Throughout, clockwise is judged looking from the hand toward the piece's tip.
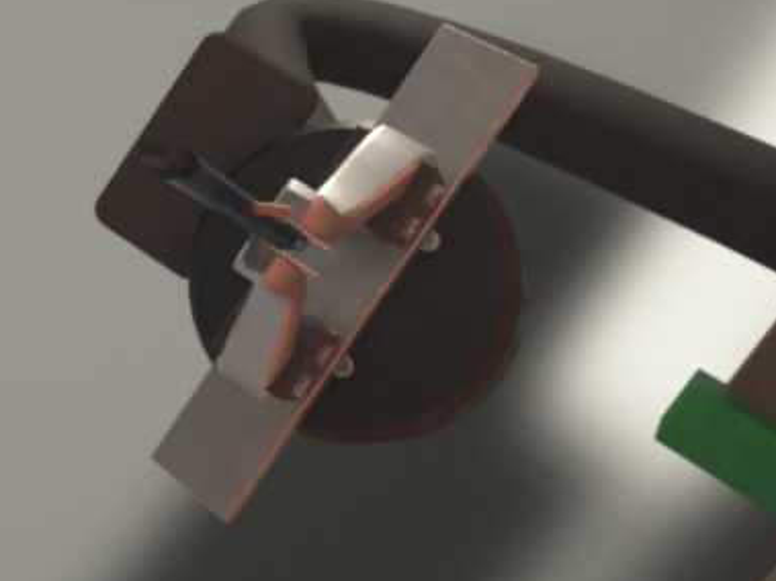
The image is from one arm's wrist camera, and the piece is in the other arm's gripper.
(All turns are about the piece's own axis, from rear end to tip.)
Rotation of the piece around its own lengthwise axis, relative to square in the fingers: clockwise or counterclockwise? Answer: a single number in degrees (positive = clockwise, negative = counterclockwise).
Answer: 24.2
